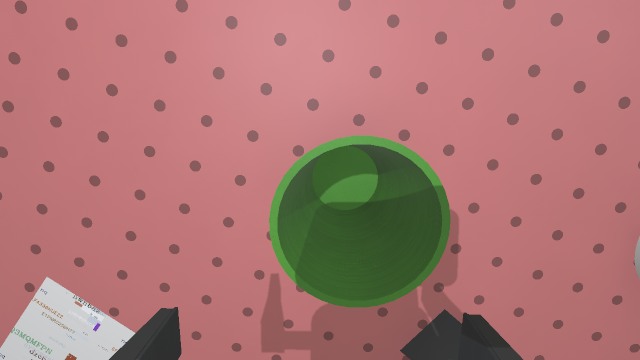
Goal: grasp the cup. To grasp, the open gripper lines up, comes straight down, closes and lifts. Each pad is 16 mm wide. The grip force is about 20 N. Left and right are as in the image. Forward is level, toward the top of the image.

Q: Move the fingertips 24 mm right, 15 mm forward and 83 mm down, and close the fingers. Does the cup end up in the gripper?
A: No.
